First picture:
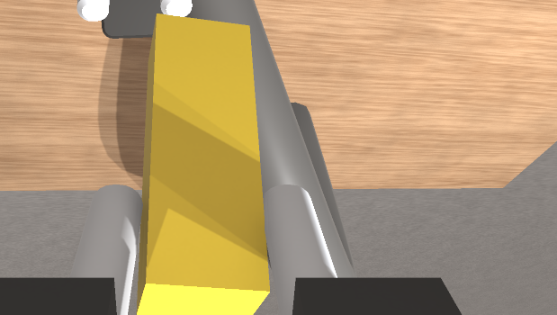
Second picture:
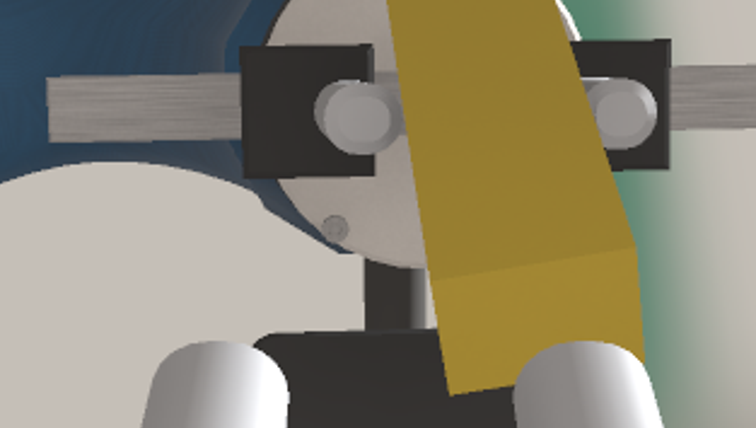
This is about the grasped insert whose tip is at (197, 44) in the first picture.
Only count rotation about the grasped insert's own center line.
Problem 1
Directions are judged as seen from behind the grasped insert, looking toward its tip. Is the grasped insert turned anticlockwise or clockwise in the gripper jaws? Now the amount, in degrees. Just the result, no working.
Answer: Clockwise, 10 degrees
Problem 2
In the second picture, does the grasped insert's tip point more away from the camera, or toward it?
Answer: Toward
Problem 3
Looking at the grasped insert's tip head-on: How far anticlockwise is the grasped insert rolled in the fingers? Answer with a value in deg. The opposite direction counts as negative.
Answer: +10
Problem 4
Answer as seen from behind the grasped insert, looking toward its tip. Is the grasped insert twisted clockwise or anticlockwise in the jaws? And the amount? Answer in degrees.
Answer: Clockwise, 10 degrees
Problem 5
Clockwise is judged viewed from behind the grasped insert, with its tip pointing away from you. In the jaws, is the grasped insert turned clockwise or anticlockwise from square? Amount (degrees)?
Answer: Clockwise, 10 degrees
